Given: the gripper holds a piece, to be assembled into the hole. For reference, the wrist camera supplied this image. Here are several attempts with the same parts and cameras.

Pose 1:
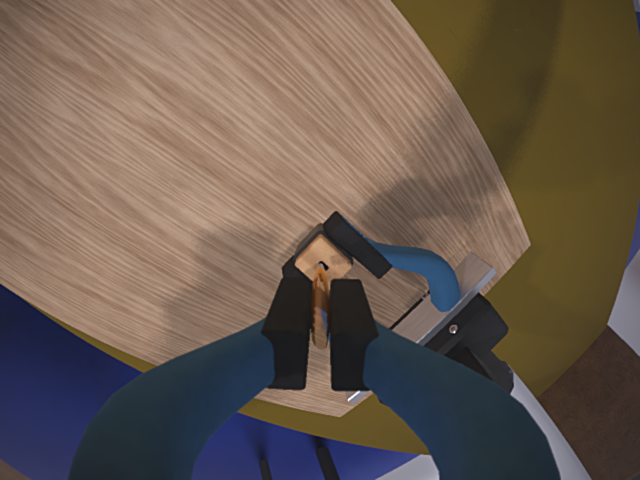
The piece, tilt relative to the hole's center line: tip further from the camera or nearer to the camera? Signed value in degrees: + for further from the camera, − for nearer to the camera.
0
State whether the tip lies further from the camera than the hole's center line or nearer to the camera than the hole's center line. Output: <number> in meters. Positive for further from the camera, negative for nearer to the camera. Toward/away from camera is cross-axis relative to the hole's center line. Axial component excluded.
-0.0007
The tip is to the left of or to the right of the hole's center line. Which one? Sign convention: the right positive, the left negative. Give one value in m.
-0.0008
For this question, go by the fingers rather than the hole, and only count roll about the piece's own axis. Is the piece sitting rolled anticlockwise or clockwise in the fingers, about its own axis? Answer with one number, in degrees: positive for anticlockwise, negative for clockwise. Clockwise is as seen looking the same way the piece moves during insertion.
+19
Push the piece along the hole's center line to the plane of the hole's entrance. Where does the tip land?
[321, 264]

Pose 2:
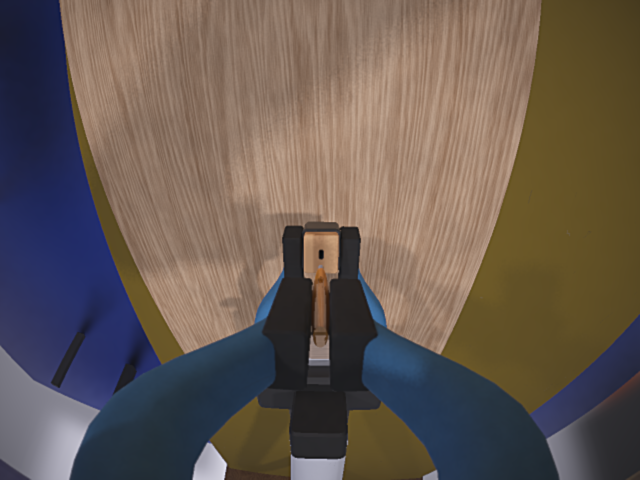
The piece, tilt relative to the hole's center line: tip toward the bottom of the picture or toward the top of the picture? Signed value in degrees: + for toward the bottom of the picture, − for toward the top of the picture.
+1
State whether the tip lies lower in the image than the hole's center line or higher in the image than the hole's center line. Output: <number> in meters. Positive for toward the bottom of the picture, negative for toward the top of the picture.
0.0000
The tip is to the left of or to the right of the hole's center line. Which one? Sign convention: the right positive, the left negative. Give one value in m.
+0.0001
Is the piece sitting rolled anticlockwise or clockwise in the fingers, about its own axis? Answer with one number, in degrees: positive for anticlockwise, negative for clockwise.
0
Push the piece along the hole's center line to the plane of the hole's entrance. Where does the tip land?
[321, 254]

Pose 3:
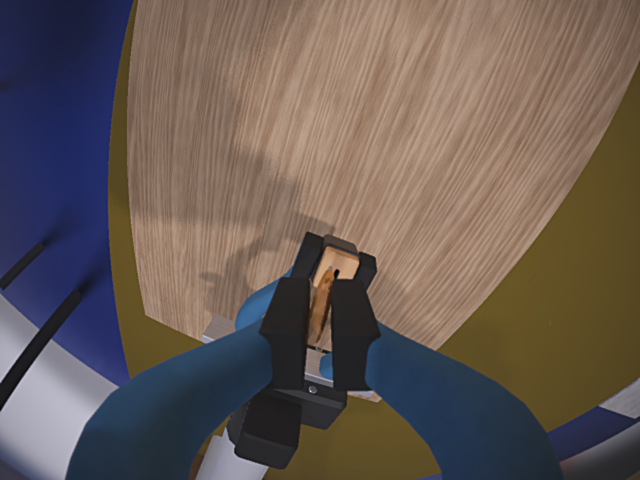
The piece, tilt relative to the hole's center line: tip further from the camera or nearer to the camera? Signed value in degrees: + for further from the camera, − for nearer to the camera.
+2
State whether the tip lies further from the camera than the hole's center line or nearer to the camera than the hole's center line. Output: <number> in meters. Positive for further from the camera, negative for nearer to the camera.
-0.0074
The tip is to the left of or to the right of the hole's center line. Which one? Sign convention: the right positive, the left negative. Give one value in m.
-0.0027
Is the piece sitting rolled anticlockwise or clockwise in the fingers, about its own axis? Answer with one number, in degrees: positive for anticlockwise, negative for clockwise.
-23
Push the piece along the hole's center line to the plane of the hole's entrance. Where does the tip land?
[328, 258]

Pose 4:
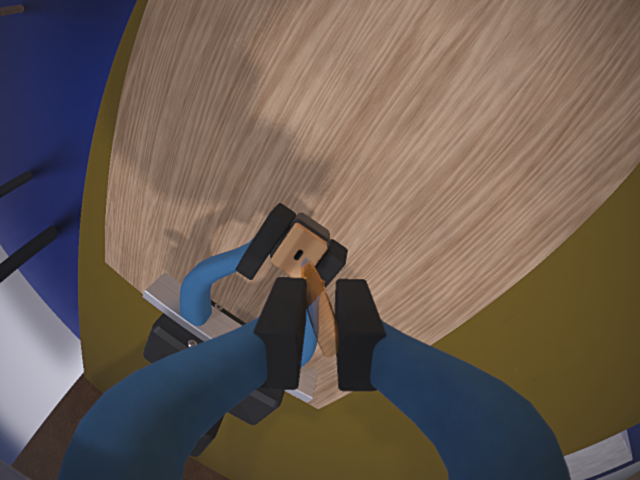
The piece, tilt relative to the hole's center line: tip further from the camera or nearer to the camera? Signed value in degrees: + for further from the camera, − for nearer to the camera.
-3
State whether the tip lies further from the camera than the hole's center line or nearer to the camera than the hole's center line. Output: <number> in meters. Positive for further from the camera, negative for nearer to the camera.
+0.0013
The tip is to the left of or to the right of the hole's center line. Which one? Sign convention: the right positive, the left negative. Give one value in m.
+0.0029
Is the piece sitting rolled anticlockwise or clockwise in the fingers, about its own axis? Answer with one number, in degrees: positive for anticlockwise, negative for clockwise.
-32
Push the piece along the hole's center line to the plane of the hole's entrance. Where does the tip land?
[304, 259]

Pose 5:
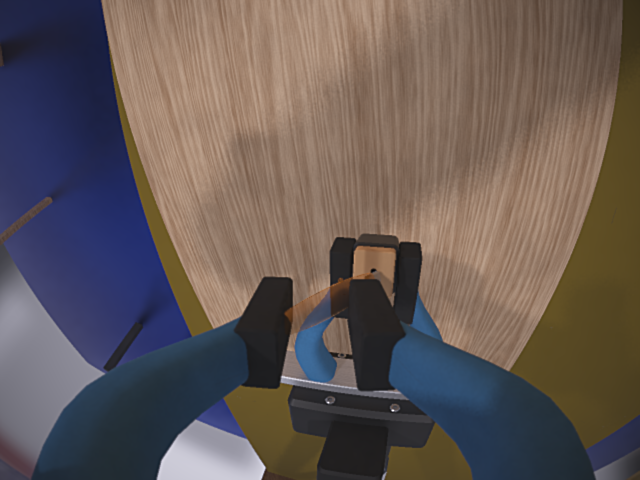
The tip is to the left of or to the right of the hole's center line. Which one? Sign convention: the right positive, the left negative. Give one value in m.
+0.0019
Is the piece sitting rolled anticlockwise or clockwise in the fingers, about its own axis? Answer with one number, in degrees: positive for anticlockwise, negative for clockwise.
+17
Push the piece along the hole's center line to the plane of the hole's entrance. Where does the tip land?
[378, 275]

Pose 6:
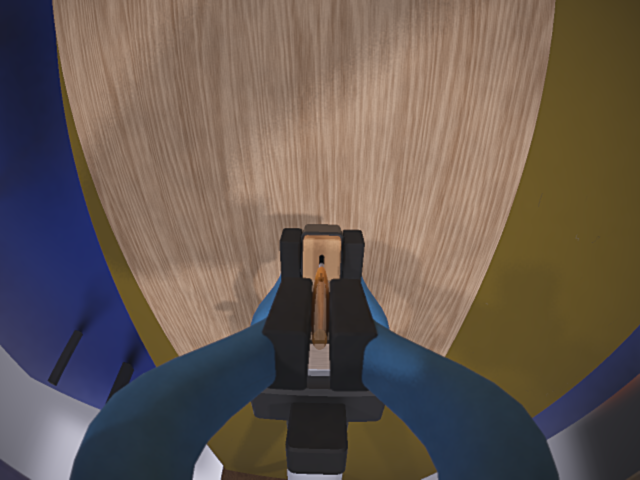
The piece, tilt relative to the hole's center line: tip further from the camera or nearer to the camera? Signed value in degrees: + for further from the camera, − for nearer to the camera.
0
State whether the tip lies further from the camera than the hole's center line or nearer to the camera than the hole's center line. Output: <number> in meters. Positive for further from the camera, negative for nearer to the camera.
0.0000
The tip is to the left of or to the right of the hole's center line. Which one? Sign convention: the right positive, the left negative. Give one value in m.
0.0000
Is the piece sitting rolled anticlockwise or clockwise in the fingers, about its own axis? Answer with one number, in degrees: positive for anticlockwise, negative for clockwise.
0
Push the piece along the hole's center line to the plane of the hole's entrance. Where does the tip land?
[321, 260]

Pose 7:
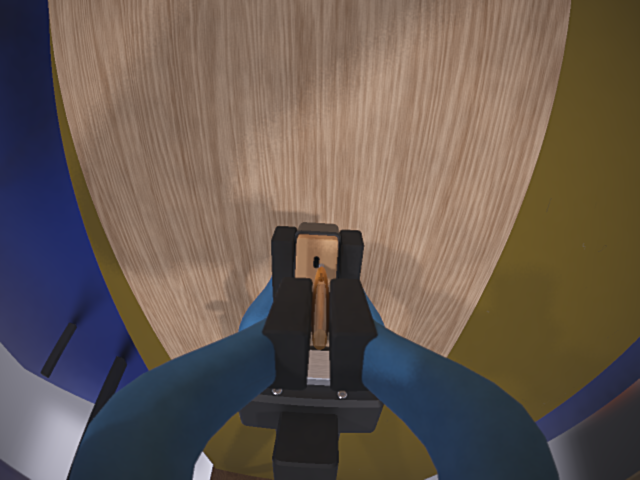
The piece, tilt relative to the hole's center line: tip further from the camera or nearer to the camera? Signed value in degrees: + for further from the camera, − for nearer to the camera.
0
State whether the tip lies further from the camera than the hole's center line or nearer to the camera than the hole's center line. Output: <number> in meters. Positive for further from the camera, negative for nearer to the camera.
+0.0023
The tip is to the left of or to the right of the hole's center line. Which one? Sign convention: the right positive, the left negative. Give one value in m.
+0.0021
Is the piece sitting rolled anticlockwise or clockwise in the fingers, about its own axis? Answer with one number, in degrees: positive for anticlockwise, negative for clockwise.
0
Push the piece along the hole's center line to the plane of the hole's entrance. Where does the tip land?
[321, 268]
